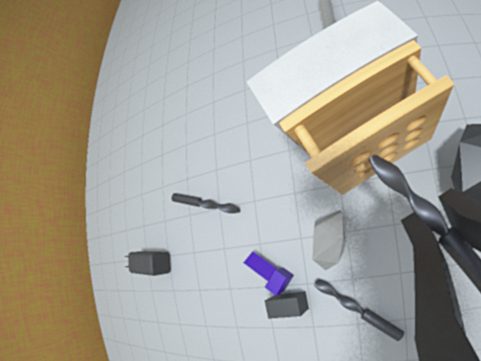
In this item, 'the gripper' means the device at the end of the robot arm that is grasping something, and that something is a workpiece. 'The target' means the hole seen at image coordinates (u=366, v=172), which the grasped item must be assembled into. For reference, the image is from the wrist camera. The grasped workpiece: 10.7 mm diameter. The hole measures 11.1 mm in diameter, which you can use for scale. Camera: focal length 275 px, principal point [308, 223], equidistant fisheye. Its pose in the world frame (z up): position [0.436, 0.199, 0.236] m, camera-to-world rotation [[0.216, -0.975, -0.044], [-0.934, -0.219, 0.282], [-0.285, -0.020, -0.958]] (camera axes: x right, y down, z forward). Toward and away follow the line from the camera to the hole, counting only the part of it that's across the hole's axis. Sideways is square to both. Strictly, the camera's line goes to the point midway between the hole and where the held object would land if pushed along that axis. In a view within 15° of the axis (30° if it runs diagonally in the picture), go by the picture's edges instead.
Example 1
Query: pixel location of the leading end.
[373, 158]
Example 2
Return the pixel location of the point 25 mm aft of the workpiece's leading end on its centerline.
[409, 194]
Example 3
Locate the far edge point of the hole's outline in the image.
[367, 173]
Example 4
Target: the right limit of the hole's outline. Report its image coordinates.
[373, 167]
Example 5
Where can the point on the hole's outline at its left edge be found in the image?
[358, 177]
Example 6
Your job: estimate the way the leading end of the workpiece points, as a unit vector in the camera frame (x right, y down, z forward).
[-0.63, -0.73, 0.25]
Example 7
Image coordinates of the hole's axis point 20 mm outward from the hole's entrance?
[384, 201]
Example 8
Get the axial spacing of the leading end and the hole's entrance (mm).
1.7
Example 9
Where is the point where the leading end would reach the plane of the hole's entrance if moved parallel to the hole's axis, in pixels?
[371, 155]
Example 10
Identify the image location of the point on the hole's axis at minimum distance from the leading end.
[367, 174]
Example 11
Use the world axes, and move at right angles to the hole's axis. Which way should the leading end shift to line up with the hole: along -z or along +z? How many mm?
Unclear from this view: probably between 35.0 mm -z and 23.0 mm -z. A closer look or another angle would help.
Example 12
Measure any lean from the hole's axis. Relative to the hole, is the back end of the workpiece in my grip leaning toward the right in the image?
Yes
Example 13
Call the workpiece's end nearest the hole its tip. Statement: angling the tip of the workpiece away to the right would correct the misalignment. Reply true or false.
true
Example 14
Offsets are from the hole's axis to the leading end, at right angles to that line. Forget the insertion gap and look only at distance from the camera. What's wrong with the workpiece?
Too close to the camera.
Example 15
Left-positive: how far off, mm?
-7.6 mm
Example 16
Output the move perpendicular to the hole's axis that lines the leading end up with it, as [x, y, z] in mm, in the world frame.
[-4.1, 4.2, -26.3]
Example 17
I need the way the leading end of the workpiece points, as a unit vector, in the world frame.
[0.57, 0.82, -0.05]
